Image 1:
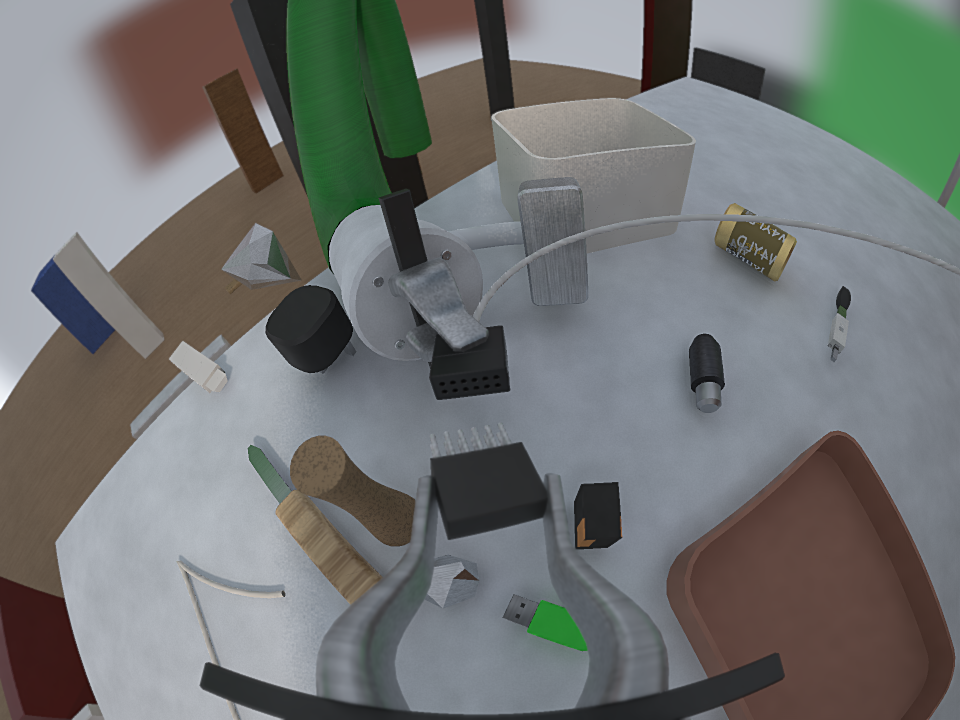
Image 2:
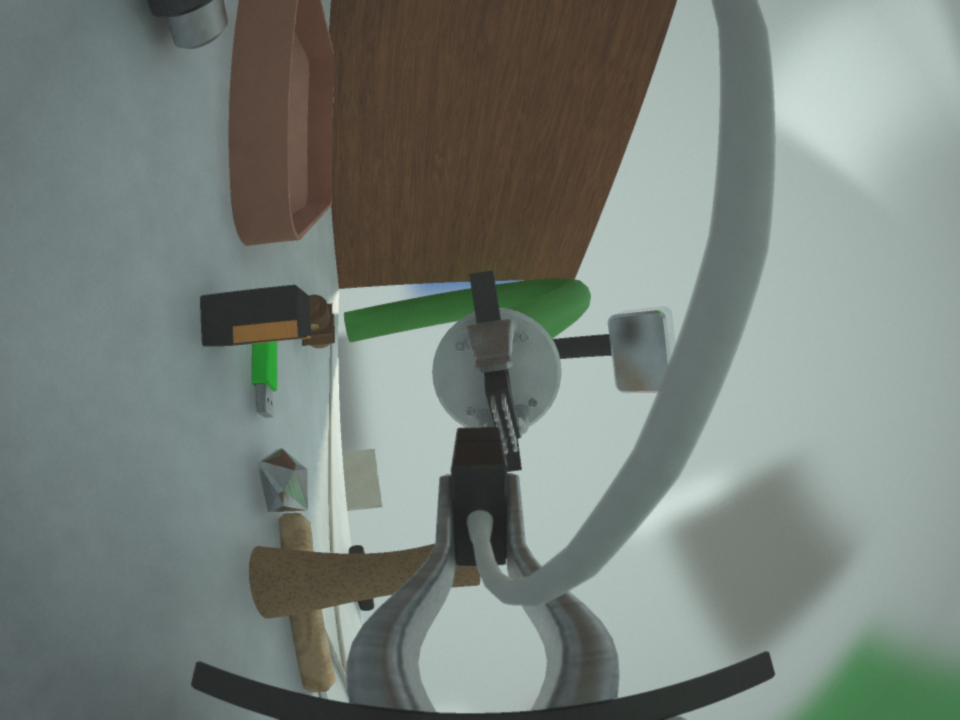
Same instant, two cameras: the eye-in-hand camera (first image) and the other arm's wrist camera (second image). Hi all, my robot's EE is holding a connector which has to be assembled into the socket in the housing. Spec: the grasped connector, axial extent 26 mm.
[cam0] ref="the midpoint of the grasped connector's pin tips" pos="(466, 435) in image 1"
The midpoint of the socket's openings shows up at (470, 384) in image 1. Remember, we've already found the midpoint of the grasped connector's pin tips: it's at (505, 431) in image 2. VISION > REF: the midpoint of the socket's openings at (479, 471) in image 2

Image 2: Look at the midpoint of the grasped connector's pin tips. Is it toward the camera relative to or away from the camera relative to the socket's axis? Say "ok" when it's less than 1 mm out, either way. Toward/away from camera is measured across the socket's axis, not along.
ok
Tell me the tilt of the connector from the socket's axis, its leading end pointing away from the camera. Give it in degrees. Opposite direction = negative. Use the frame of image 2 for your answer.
+17
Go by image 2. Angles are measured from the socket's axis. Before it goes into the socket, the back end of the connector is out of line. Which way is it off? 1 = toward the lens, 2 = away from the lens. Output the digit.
1
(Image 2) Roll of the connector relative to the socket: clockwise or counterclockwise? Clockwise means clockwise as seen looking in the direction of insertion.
clockwise
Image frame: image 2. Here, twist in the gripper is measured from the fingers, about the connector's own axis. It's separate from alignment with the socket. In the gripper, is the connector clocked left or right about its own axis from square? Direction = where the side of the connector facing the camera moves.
left
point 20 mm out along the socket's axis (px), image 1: (469, 432)
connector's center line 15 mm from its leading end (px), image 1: (483, 480)
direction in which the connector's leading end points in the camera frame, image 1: [-0.29, -0.56, 0.78]
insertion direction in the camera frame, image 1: [0.00, -0.62, 0.78]
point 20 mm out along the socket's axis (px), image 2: (478, 444)
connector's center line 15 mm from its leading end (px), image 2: (502, 407)
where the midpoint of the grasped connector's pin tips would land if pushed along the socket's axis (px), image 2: (513, 467)
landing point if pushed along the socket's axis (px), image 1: (468, 363)
